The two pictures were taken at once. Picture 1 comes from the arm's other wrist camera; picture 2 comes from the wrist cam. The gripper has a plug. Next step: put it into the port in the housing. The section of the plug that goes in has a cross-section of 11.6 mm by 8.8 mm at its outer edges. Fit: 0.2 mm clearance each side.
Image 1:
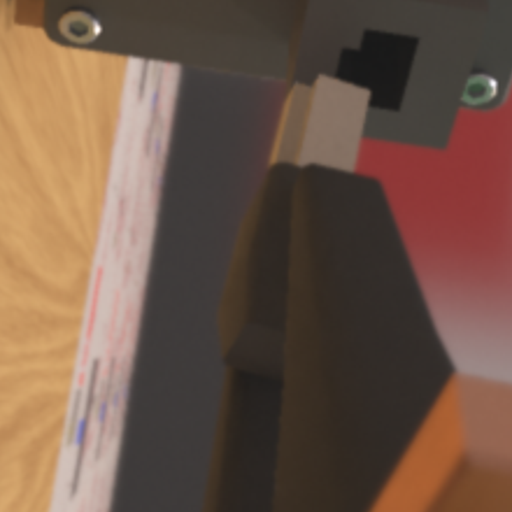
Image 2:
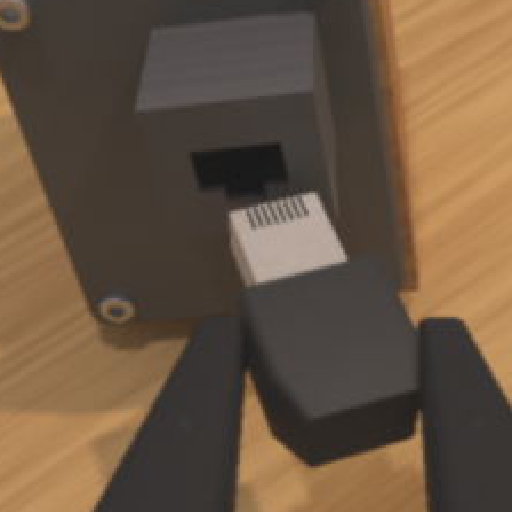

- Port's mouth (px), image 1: (382, 71)
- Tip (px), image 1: (331, 105)
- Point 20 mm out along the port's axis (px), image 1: (385, 175)
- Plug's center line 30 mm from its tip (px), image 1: (282, 322)
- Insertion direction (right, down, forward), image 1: [0.03, -0.60, 0.80]
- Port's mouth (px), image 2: (239, 168)
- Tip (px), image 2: (272, 219)
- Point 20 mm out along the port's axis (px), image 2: (230, 277)
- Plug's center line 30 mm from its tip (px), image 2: (350, 400)
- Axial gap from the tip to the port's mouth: 0.41 cm
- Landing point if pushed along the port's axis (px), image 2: (273, 198)
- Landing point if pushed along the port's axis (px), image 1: (332, 85)

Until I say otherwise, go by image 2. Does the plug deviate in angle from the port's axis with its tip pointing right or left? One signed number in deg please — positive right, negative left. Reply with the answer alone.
-19

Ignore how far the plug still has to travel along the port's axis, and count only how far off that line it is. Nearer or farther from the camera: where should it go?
nearer

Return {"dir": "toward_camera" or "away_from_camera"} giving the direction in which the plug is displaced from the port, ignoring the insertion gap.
{"dir": "away_from_camera"}

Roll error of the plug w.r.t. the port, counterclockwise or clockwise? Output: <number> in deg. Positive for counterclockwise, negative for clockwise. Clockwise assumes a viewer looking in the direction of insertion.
-8

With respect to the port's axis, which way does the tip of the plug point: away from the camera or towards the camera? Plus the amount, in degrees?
Towards, 2°

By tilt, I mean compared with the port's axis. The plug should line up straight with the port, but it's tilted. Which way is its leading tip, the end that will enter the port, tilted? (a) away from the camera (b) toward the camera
b

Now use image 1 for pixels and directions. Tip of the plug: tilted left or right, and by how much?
Right by 10°

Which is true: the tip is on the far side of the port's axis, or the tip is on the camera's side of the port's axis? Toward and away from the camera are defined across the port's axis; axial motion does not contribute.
Far side

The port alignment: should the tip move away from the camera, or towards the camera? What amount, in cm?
Towards, 0.23 cm
